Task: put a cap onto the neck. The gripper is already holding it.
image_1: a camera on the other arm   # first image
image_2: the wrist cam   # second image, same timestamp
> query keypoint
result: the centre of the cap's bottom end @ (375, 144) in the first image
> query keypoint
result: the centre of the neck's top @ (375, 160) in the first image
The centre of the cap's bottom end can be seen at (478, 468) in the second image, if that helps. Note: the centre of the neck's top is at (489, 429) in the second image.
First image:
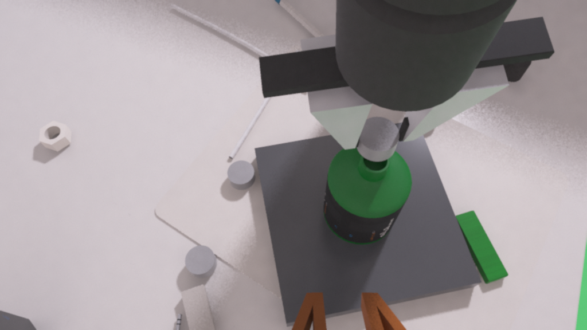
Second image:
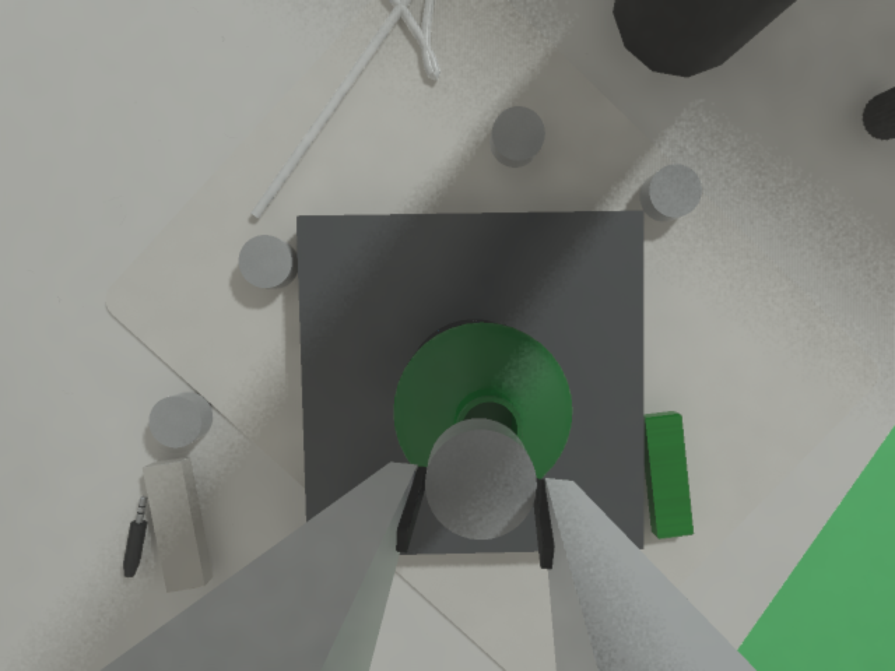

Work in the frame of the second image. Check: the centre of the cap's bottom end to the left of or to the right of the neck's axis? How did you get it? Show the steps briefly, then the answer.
Leading end at (478, 468), neck at (489, 429)
Gap along the axis ≈ 29.2 mm
Pushed straight on, it lands at (472, 440)
Its miss has a component of 16.7 px left
Scale that way ≈ 3.2 px/mm
Offset = 16.7 / 3.2 = 5.2 mm
So: left
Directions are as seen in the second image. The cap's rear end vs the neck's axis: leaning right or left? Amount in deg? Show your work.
Leading end at (478, 468)
10 mm back along its center line: (480, 480)
If it were straight, that would be at (481, 480)
The difference has a component of 0.9 px left
At about 4.17 px/mm, that's 0.9 / 4.17 = 0.2 mm
Its rear end leans asin(0.2 / 10) = 1° that way, so its leading end points right
So: 1° left
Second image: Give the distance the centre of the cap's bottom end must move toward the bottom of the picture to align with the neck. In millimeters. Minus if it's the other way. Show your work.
Leading end at (478, 468), neck at (489, 429)
Gap along the axis ≈ 29.2 mm
Pushed straight on, it lands at (472, 440)
Its miss has a component of 10.6 px toward the bottom of the picture
Scale that way ≈ 3.16 px/mm
Offset = 10.6 / 3.16 = 3.4 mm
So: -3.4
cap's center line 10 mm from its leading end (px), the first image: (377, 136)
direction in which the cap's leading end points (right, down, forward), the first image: [0.03, 0.47, 0.88]
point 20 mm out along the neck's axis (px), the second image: (495, 446)
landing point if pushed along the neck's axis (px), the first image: (369, 165)
